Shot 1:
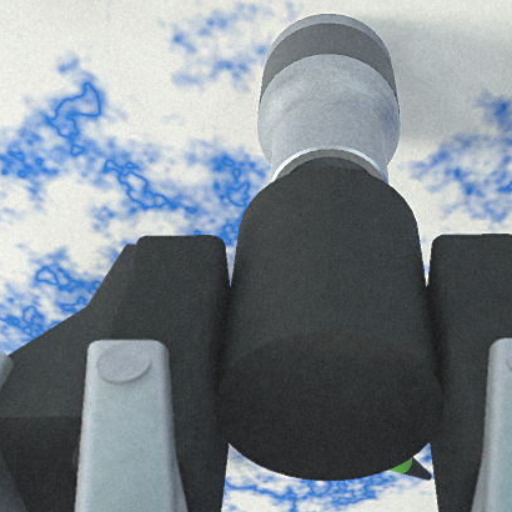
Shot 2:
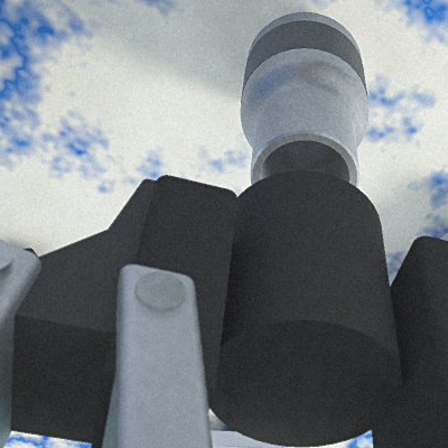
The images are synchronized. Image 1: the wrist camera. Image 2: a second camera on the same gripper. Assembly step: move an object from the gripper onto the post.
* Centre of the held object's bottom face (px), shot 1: [328, 242]
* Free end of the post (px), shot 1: [329, 200]
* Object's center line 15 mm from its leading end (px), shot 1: [329, 327]
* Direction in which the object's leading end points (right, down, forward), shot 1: [-0.01, -0.66, 0.75]
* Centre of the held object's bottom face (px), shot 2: [302, 235]
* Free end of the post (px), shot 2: [304, 179]
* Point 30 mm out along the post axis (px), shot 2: [305, 325]
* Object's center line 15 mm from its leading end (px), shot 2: [302, 312]
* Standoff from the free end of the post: 11.4 mm
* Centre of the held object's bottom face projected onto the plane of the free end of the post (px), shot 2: [302, 188]
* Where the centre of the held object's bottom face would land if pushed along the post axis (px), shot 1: [328, 189]
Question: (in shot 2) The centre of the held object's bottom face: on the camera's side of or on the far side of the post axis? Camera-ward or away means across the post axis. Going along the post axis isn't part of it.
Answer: Far side
